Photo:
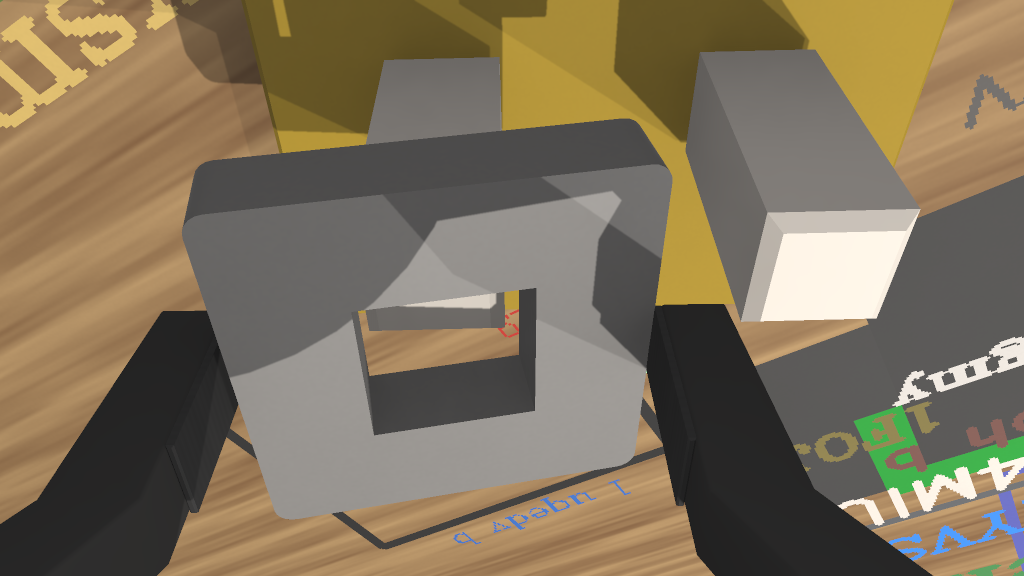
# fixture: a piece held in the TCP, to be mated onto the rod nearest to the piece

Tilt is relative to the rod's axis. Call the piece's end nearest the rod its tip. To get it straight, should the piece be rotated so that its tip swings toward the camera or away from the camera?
Toward the camera
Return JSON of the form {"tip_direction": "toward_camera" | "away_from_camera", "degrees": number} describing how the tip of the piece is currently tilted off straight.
{"tip_direction": "away_from_camera", "degrees": 4}
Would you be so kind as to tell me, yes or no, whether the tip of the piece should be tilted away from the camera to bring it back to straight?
No
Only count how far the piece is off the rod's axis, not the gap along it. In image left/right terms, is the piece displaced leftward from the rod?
No
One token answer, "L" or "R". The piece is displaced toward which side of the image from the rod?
R
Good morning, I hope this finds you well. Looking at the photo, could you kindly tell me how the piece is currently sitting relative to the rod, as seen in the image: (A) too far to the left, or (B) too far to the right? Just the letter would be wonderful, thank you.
B
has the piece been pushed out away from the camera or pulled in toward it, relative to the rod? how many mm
pulled in toward the camera, 1.5 mm
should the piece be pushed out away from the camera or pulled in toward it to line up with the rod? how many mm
pushed out away from the camera, 1.5 mm
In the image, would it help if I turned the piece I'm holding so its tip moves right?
Yes
